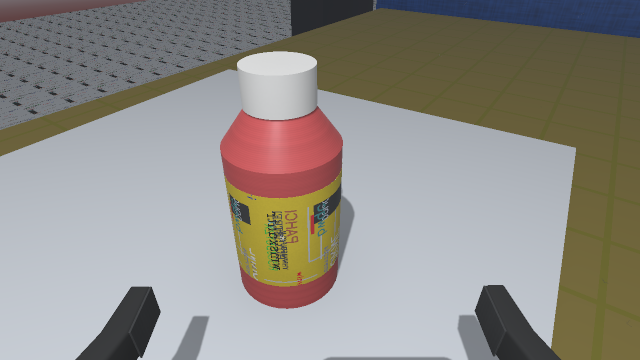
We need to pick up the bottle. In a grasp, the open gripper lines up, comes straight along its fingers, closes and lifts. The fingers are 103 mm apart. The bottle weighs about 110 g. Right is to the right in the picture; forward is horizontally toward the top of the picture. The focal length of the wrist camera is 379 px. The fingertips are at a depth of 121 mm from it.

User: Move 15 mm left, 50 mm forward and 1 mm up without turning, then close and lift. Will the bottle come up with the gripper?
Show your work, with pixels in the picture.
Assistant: Open fingertips: [162, 202] and [404, 201]
Their height above the table: 45 mm
Way in: clear.
The fingers overlap it by 20 mm from their tips.
Width at the pads: 46 mm
Once gripped, the pads press on it about 15° from head-on.
Weight: about 110 g
Center of mass: [285, 197]
The pads can hold that.
Answer: Yes
